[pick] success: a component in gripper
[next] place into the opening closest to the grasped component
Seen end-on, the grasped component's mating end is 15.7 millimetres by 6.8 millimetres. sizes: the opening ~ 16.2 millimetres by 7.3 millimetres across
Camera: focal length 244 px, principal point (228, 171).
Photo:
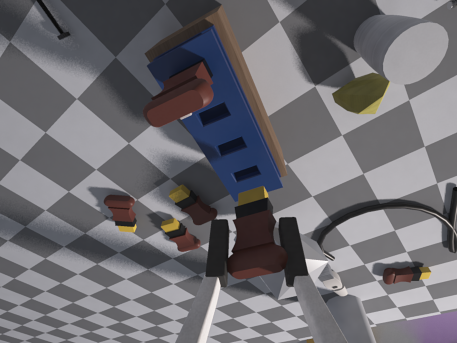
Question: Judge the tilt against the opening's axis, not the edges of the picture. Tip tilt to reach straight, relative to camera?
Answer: 2° away from the camera.
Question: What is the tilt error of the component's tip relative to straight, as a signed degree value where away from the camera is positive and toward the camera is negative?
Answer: -2°
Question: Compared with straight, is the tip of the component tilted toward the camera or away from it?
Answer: The tip is tilted 2° toward the camera.
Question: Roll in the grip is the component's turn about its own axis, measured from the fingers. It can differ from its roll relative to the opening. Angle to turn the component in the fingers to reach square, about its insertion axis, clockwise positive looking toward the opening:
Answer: +21°
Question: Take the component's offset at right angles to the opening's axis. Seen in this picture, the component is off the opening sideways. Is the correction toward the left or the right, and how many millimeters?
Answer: Toward the left, 3.8 mm
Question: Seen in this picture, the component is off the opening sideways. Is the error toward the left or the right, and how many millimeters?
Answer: Toward the right, 3.8 mm
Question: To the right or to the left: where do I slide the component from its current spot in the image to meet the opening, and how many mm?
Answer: To the left, 3.8 mm
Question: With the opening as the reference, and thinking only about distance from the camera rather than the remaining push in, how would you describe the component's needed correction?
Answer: Closer to the camera
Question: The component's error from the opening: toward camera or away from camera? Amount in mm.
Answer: Away from camera, 1.6 mm.
